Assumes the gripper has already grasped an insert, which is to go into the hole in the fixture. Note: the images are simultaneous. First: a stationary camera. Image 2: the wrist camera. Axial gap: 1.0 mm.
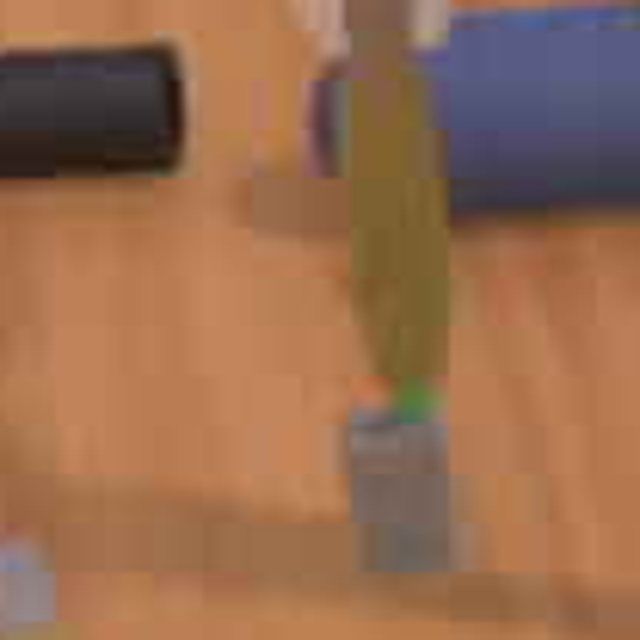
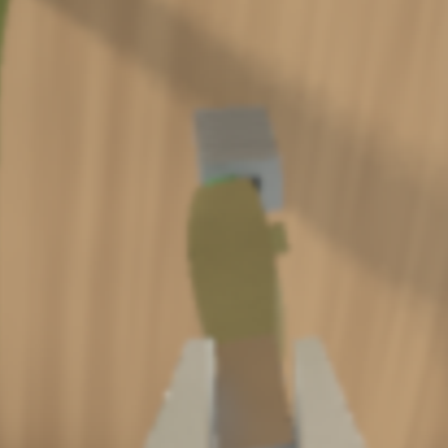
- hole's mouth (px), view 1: (387,421)
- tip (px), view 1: (412,416)
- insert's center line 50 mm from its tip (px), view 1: (375,46)
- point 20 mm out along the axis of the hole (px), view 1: (366,274)
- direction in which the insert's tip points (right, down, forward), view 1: [0.11, 0.89, 0.44]
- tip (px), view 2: (223,181)
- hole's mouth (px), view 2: (242,187)
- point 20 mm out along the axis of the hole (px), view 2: (256,259)
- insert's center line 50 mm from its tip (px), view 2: (248,374)
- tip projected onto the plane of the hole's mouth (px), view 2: (222,178)
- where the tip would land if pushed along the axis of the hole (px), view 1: (413,423)
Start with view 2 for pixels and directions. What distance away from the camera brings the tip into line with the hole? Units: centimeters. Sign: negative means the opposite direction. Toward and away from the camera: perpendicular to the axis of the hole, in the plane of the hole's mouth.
0.2
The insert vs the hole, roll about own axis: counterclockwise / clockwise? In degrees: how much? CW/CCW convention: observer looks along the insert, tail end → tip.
Hard to tell from this view: probably between 18° clockwise and 15° counterclockwise. I'd look again from closer, or from another side.
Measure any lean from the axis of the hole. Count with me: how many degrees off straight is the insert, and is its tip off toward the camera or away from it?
3 degrees, away from the camera.
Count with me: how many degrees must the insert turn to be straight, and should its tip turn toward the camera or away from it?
3 degrees, toward the camera.
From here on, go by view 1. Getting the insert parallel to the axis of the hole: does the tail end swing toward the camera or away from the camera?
away
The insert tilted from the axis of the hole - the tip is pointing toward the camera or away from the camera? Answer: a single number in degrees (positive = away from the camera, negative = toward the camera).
3
